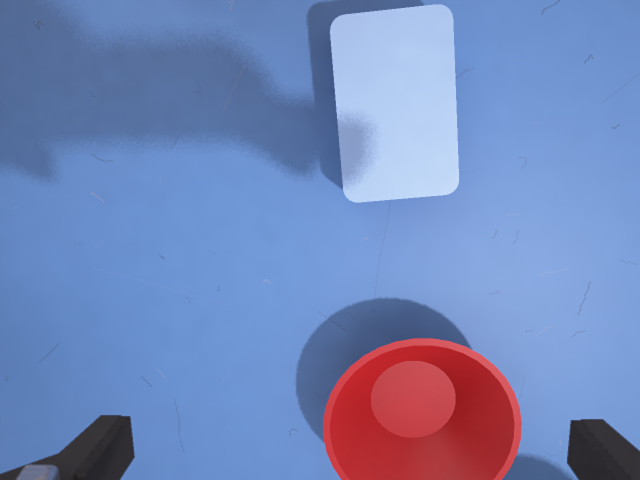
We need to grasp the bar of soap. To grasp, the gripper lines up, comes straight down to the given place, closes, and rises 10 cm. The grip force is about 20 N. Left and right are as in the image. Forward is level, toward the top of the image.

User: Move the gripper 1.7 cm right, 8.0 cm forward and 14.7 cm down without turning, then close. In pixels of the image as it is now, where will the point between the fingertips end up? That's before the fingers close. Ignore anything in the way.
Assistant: (380, 114)

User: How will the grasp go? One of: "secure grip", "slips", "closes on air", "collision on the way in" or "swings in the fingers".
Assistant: secure grip
